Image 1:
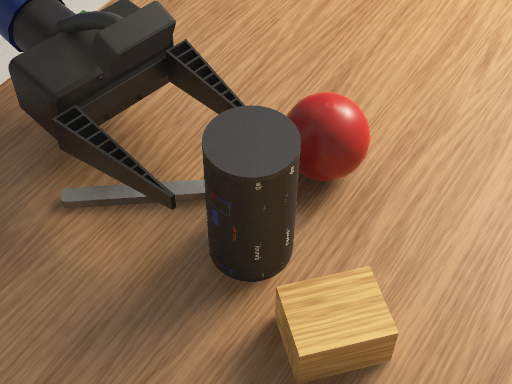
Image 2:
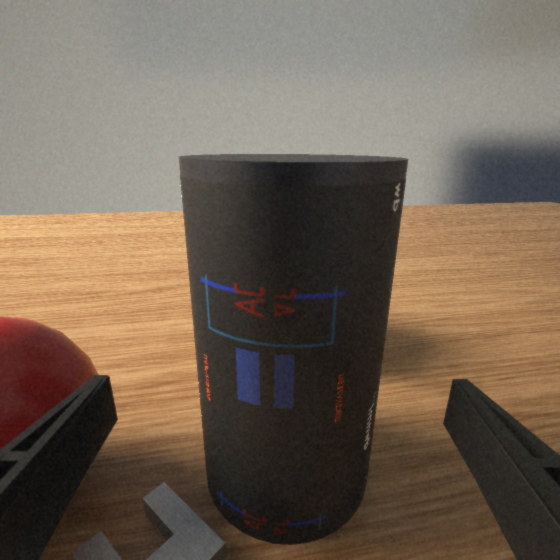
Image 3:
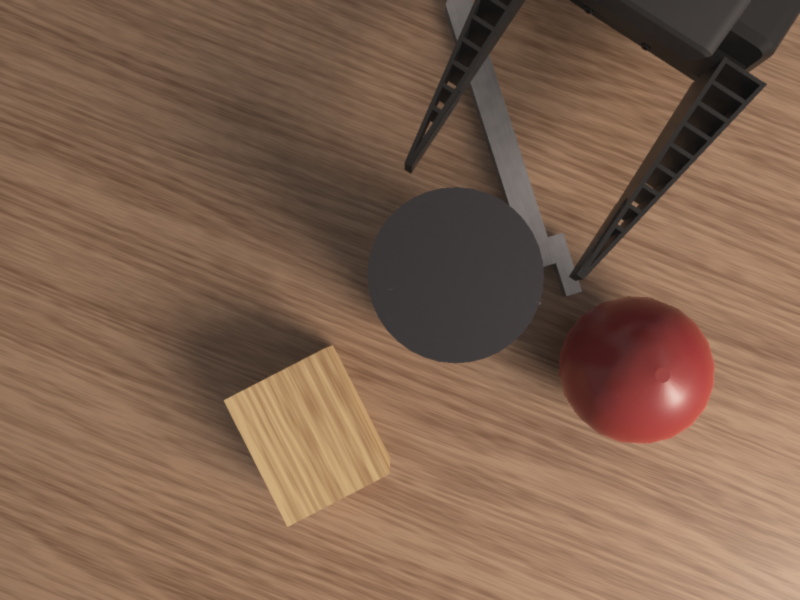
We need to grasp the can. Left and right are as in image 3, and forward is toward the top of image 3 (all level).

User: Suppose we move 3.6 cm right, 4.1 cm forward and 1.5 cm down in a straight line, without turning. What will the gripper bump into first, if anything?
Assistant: Nothing
